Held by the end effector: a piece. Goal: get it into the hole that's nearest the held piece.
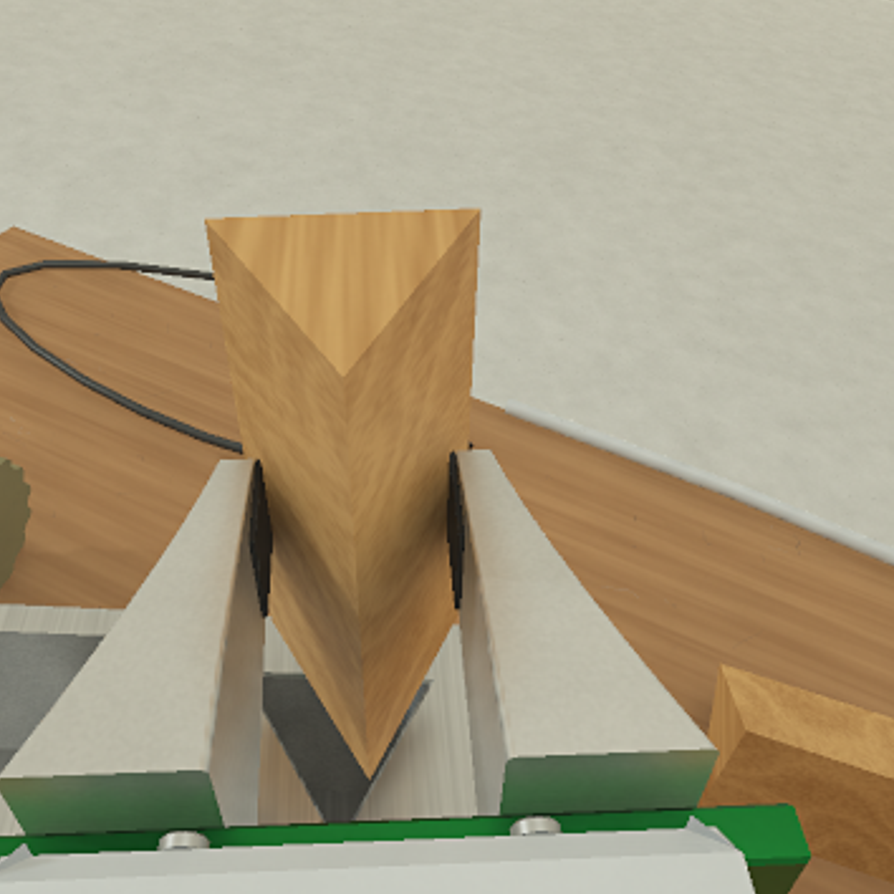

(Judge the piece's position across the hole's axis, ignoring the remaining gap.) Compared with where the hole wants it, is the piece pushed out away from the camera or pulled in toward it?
Pushed out

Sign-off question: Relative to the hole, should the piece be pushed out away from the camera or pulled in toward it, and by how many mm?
In toward the camera, 3.5 mm

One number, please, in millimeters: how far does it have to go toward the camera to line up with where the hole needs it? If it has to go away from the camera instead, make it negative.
+3.5 mm

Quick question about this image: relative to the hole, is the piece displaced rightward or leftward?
It's displaced rightward.

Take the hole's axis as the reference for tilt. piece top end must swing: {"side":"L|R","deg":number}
{"side":"R","deg":7}

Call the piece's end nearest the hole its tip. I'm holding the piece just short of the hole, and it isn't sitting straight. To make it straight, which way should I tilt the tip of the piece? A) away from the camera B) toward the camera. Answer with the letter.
B
